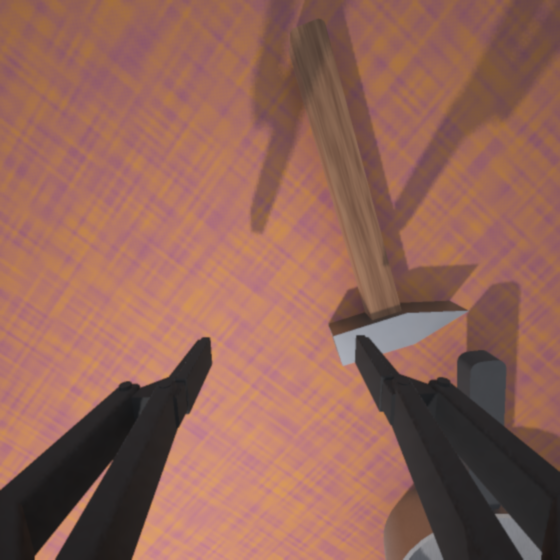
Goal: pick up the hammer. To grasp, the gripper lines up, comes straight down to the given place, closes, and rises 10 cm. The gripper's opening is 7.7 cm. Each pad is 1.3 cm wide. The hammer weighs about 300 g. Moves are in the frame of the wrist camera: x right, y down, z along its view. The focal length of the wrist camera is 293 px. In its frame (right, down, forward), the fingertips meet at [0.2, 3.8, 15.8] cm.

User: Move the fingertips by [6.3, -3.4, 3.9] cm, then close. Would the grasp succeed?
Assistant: Yes.

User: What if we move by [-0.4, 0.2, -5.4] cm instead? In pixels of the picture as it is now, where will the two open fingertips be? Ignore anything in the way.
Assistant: [164, 392] and [381, 389]

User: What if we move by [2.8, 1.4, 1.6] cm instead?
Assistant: [265, 368] and [395, 366]

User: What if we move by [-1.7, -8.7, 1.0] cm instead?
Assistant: [186, 194] and [320, 191]

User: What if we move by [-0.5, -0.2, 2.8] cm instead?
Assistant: [213, 337] and [334, 335]

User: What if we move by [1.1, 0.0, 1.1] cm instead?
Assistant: [235, 346] and [369, 344]

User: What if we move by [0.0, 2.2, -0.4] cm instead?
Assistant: [210, 394] and [356, 392]
